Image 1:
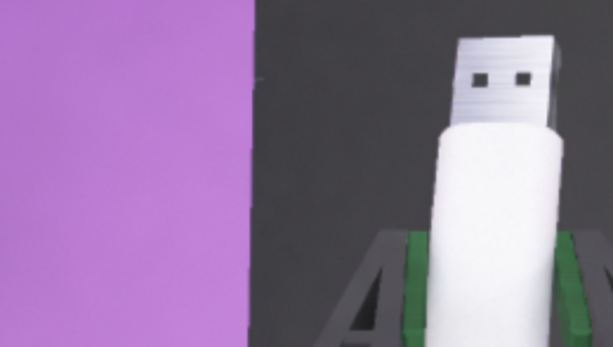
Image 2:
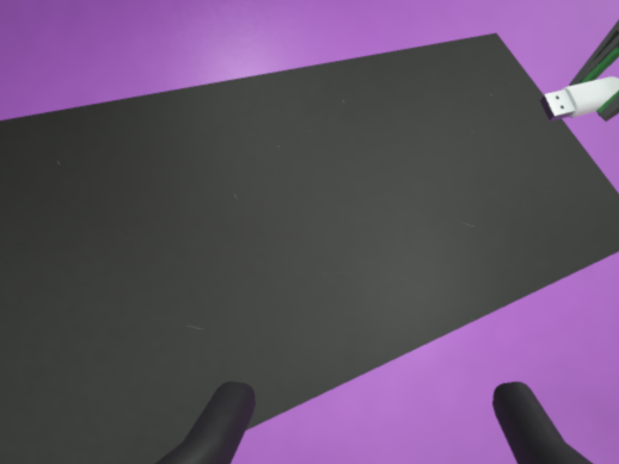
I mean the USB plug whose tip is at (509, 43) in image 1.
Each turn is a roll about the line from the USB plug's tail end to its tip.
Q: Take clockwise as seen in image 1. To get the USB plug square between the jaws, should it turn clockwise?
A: yes
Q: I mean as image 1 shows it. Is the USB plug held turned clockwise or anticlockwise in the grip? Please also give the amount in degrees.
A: anticlockwise, 15°
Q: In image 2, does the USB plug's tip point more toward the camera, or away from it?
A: toward
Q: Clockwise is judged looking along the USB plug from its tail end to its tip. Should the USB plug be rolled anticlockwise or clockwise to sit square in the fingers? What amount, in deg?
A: clockwise, 15°
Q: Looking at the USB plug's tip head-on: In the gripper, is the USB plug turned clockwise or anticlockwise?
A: clockwise
